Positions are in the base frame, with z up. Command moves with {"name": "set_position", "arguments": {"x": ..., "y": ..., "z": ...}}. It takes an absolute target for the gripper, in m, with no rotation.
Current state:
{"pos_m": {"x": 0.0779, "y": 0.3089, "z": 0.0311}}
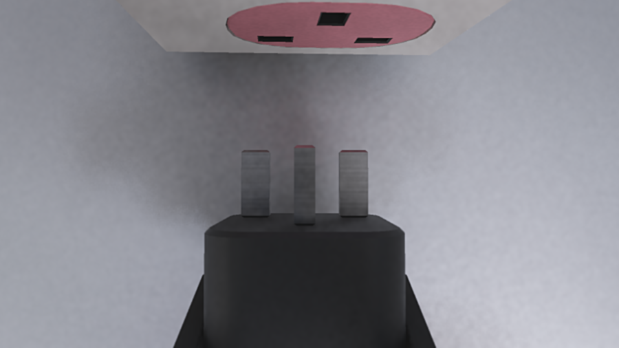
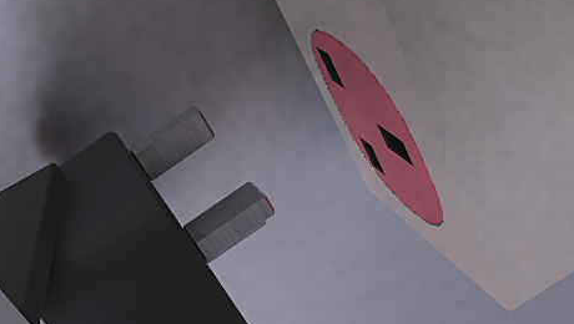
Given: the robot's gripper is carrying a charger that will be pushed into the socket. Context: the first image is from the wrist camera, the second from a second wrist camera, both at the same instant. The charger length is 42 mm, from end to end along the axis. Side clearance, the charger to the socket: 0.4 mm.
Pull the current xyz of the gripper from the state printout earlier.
{"x": 0.0779, "y": 0.3089, "z": 0.0311}
